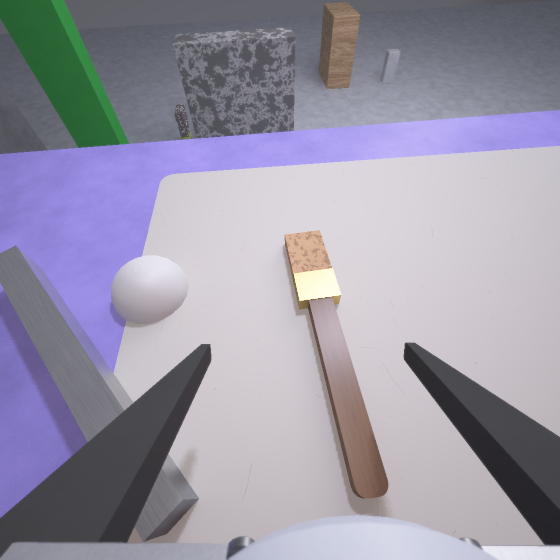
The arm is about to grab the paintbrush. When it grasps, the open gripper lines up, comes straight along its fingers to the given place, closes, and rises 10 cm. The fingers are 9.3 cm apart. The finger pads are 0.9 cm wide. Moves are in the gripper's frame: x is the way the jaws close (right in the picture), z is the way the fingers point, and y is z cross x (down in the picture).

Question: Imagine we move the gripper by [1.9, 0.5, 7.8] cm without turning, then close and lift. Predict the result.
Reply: It's held firmly, and lifts cleanly.
